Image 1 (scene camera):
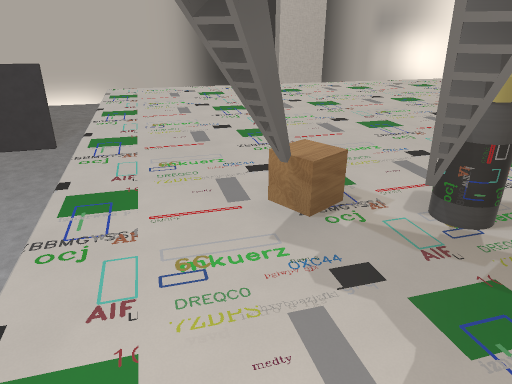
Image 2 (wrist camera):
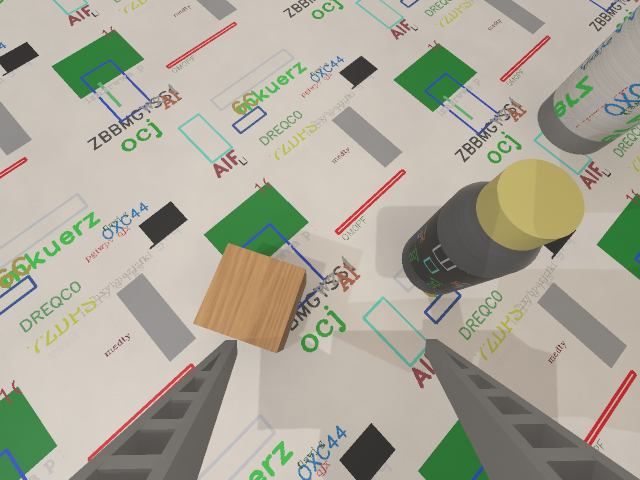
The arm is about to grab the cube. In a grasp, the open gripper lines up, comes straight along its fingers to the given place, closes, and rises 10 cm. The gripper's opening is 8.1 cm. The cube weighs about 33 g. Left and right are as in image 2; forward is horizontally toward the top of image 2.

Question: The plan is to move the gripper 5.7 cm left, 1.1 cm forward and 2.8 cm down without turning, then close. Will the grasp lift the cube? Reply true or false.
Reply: false

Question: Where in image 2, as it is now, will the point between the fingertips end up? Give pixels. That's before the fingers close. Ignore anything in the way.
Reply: (217, 323)

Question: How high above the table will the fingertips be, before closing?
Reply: 0.8 cm
